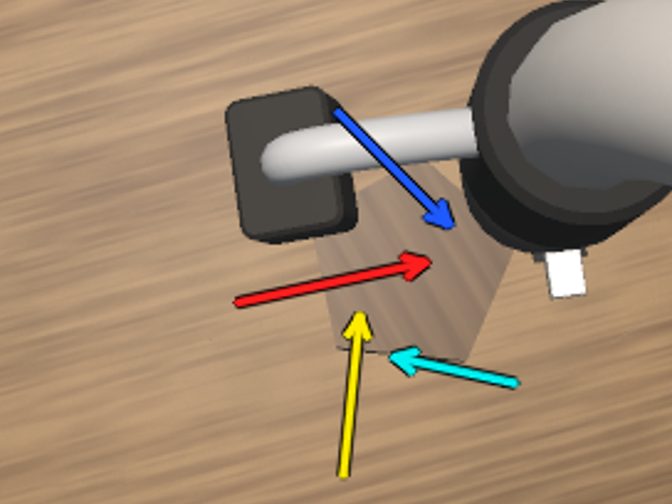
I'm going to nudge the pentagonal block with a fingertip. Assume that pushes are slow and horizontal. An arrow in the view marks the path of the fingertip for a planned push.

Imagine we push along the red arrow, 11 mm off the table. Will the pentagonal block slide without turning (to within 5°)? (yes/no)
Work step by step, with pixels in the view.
The push goes from [238, 302] to [425, 262].
In the view, it goes mostly right.
The center of mass is at [409, 266].
The push's line passes through the center of mass.
Pushing right, through the center of mass, slides it with almost no turn.
Answer: yes
